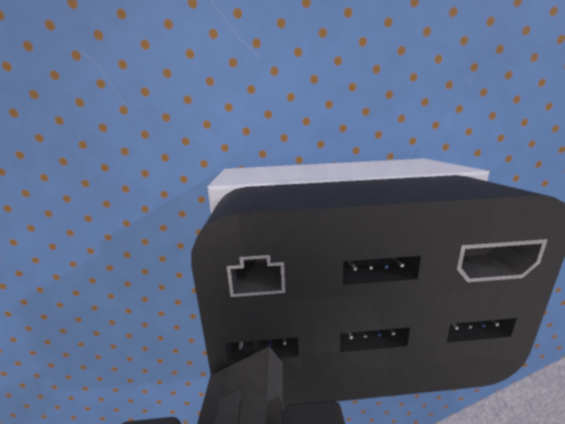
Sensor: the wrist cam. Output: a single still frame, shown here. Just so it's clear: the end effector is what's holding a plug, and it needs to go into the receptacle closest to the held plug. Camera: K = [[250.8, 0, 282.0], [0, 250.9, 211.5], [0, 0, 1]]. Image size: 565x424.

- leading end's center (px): [246, 368]
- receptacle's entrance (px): [262, 350]
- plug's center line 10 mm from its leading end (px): [240, 405]
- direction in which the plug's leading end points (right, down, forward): [-0.01, -0.32, 0.95]
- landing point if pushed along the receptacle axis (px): [246, 365]
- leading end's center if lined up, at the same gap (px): [262, 352]
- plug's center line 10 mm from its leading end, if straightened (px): [243, 405]

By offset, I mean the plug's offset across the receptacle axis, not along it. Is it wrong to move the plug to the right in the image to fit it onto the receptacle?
No

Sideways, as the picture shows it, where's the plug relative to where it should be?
Too far left

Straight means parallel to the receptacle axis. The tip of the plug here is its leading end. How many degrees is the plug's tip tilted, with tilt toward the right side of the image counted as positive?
3°

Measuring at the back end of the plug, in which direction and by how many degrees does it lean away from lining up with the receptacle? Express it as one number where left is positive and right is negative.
+3°

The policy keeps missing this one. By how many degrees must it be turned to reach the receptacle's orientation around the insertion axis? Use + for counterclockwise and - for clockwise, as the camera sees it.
-29°

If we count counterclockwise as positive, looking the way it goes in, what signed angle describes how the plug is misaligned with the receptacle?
29°

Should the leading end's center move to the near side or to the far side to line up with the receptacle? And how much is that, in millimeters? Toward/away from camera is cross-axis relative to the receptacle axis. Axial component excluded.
near side, 5.8 mm

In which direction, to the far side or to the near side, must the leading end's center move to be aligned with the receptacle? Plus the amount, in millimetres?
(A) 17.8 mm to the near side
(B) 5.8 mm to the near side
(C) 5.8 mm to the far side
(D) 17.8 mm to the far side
B
